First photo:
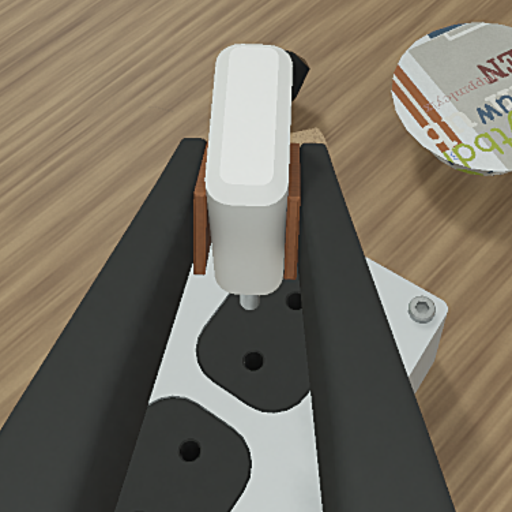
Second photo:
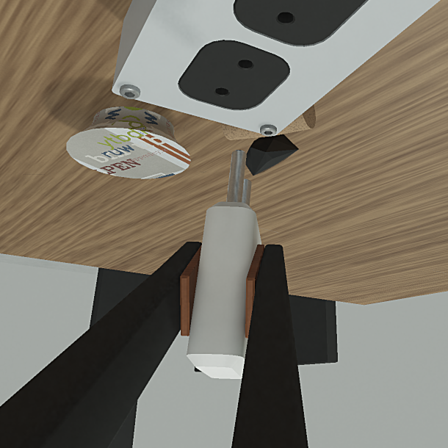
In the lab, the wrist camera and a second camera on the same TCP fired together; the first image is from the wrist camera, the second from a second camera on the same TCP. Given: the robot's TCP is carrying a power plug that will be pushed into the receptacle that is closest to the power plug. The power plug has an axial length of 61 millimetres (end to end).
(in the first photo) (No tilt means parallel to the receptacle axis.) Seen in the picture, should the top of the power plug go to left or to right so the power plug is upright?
left
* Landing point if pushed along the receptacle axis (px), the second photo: (245, 82)
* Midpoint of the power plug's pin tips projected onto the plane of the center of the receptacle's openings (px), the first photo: (259, 322)
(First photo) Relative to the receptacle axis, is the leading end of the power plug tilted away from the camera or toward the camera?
Away
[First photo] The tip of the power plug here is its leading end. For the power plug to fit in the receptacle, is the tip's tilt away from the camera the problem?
Yes
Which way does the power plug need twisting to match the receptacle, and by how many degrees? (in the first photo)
Clockwise, 31.7°
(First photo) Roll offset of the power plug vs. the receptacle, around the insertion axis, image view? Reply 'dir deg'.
ccw 31.7
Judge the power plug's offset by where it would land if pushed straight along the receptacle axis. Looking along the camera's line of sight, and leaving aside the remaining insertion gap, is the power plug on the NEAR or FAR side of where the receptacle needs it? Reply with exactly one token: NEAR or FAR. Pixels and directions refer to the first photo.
FAR
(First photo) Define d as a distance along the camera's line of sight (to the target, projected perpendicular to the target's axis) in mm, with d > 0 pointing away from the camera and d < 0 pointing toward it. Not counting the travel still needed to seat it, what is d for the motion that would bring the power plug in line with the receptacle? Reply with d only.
-2.4
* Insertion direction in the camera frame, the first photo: [0.05, 0.62, 0.78]
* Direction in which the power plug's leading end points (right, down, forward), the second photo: [0.03, -0.88, 0.47]
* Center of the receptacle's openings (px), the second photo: (233, 79)
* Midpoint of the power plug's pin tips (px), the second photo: (242, 167)
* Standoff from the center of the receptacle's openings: 32.2 mm
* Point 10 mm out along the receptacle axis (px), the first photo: (273, 312)
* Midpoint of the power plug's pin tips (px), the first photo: (252, 260)
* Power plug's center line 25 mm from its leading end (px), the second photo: (234, 242)
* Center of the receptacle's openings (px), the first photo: (275, 330)
